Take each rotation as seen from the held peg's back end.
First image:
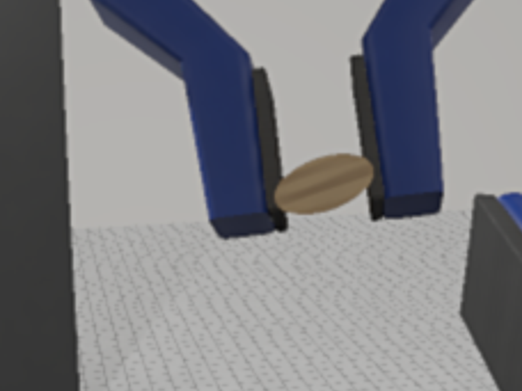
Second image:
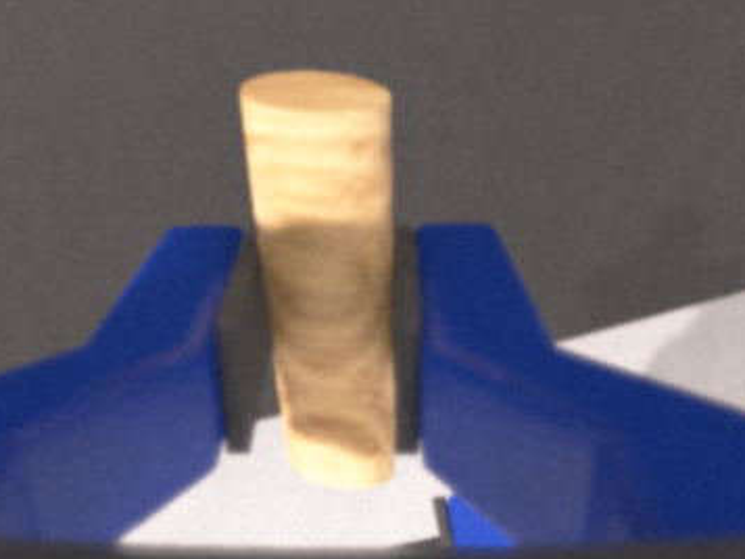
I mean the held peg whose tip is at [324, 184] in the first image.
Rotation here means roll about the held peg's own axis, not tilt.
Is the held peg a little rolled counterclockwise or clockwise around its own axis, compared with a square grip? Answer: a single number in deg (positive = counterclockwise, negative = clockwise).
-13
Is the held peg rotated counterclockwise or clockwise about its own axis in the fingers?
clockwise
